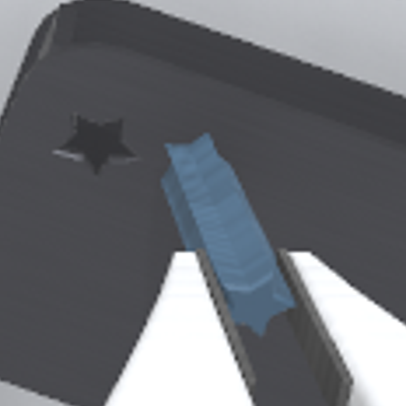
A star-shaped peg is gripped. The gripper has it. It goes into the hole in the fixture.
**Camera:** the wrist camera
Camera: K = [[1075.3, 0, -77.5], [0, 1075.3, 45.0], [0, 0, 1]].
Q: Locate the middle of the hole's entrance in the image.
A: [97, 144]
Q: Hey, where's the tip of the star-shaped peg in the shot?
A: [191, 160]
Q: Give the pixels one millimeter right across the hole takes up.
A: 6.6
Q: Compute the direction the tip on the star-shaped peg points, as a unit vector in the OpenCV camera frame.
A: [0.00, -0.43, 0.90]
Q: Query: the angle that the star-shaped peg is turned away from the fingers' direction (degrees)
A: 0
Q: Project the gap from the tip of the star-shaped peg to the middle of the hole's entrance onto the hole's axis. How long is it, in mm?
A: 3 mm
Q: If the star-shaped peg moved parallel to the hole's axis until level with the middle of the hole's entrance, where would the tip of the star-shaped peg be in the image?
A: [191, 148]
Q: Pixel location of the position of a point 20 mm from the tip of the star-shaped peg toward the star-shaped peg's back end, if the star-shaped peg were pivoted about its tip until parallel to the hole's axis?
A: [190, 253]
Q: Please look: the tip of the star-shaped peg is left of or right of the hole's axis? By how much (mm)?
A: 14 mm right
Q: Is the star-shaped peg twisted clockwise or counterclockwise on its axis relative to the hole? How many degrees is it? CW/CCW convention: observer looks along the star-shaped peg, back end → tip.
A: 16 degrees counterclockwise
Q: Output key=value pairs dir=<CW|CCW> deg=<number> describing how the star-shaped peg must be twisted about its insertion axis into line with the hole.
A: dir=CW deg=16
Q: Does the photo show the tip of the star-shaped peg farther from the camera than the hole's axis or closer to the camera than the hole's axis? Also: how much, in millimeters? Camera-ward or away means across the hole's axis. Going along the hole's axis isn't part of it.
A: 1 mm closer
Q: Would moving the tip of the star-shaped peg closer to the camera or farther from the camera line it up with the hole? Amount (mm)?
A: 1 mm farther
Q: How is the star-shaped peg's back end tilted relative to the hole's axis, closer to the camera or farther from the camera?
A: closer
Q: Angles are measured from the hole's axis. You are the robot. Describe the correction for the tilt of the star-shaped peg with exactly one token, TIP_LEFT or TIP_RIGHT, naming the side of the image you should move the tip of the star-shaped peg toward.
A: TIP_RIGHT
